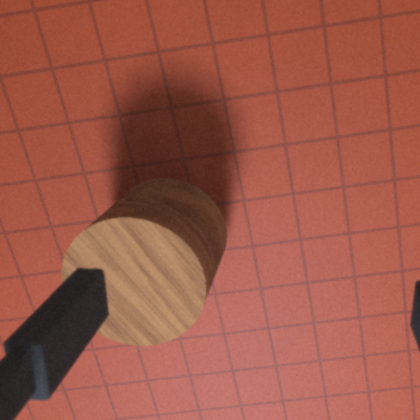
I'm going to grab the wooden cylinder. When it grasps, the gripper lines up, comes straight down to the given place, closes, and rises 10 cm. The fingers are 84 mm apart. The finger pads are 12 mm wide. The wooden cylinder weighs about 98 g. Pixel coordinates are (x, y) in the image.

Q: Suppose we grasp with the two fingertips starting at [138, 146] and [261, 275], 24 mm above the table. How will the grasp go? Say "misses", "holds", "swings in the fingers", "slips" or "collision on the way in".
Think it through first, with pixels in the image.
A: Way in: clear.
The fingers overlap it by 32 mm from their tips.
They meet a corner or a slope.
That's too steep for friction to hold.
Answer: slips
